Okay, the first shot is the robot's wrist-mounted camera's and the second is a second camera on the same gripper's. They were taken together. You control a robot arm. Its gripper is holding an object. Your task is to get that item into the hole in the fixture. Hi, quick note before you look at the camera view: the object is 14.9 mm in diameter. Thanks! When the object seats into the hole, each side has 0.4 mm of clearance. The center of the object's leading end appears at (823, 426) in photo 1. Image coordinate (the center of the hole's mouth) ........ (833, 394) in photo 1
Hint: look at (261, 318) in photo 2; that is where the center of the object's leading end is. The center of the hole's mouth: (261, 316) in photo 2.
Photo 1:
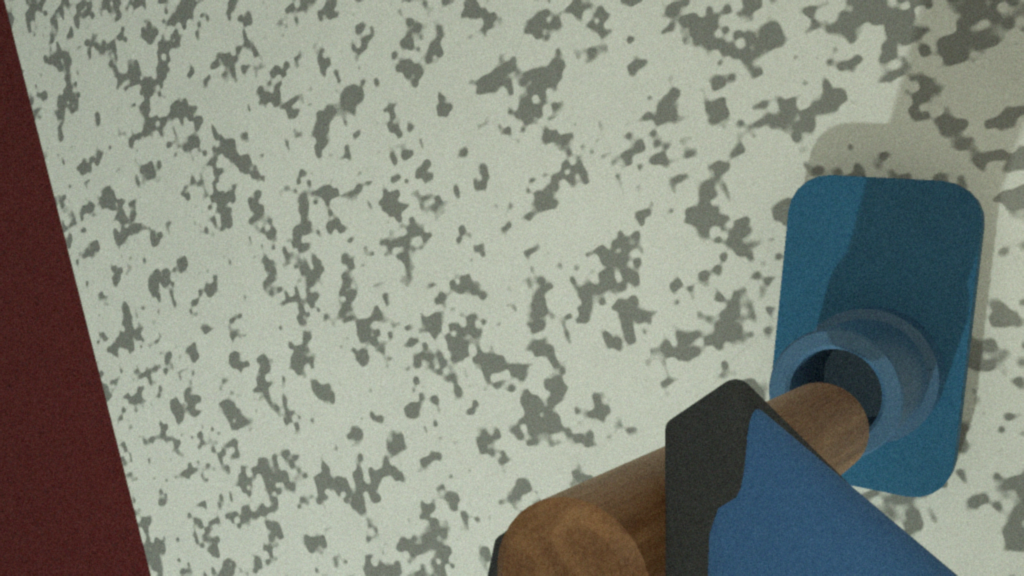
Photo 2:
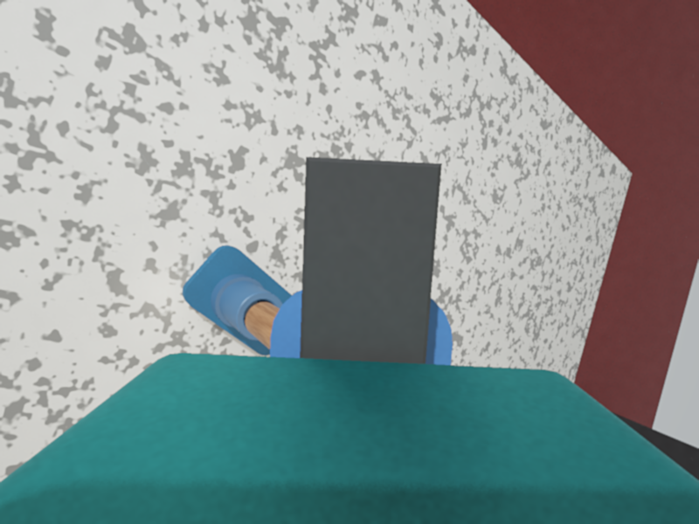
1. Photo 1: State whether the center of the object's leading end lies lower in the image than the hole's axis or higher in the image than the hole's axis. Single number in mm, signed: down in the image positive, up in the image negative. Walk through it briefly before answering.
Tip at (823, 426), hole at (833, 394)
Gap along the axis ≈ 9.2 mm
Pushed straight in, it lands at (836, 418)
Its miss has a component of 24.1 px down in the image
Scale that way ≈ 5.76 px/mm
Offset = 24.1 / 5.76 = 4.2 mm
So: 4.2
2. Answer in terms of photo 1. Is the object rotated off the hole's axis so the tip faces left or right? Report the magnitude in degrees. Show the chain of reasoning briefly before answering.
Tip at (823, 426)
50 mm back along its center line: (724, 487)
If it were straight, that would be at (728, 489)
The difference has a component of 3.3 px left
At about 8.06 px/mm, that's 3.3 / 8.06 = 0.4 mm
Its tail end leans asin(0.4 / 50) = 0° that way
So: 0°
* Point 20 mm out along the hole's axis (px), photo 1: (805, 410)
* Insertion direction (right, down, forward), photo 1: [0.50, -0.03, 0.86]
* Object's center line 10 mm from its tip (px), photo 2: (270, 324)
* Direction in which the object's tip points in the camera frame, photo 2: [-0.56, -0.14, 0.81]
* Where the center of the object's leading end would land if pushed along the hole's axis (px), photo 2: (253, 312)
